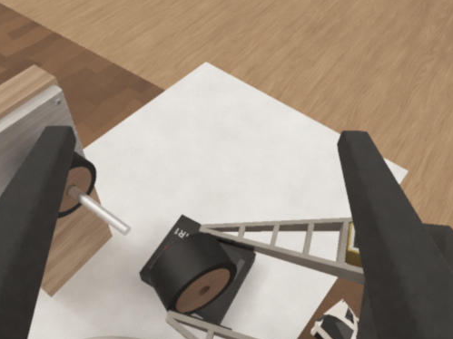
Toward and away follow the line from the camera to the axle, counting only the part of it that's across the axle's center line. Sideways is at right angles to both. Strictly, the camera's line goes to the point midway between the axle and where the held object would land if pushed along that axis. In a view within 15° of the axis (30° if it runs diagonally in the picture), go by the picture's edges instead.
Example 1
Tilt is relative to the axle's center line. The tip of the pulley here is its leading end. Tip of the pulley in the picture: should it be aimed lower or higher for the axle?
lower

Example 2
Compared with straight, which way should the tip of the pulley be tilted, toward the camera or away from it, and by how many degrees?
Toward the camera, 11°

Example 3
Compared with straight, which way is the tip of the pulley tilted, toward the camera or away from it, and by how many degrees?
Away from the camera, 11°

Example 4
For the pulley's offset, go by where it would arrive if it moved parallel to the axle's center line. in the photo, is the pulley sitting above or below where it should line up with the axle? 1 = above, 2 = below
1

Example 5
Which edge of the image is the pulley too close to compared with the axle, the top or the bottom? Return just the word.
top
